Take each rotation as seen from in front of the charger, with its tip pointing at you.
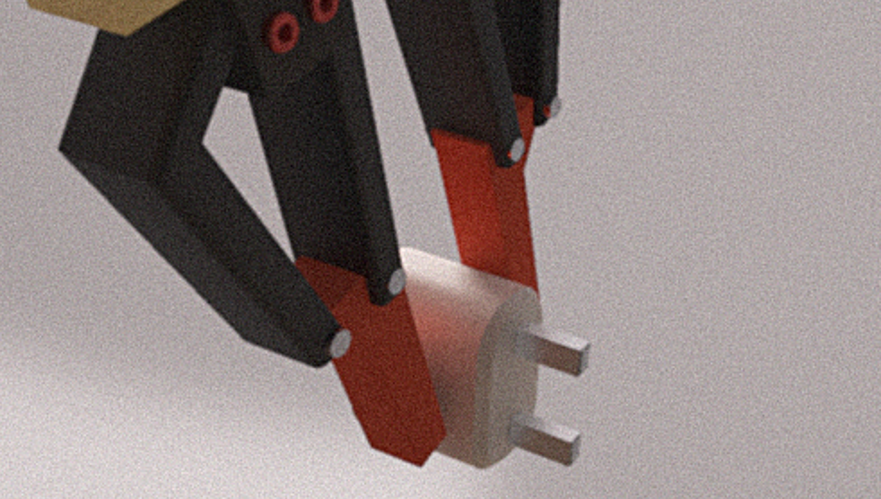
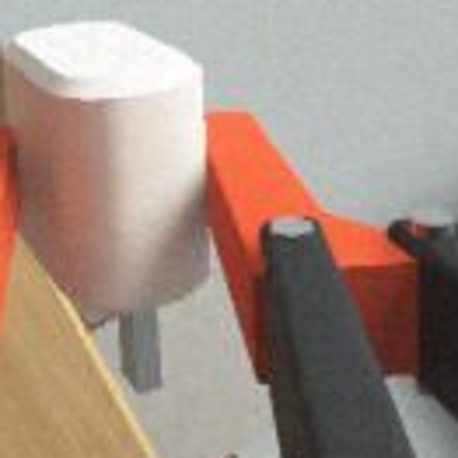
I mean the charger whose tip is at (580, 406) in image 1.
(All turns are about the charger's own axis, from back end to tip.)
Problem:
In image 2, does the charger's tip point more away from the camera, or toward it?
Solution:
away

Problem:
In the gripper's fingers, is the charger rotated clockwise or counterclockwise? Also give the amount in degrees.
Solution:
19.9 deg clockwise
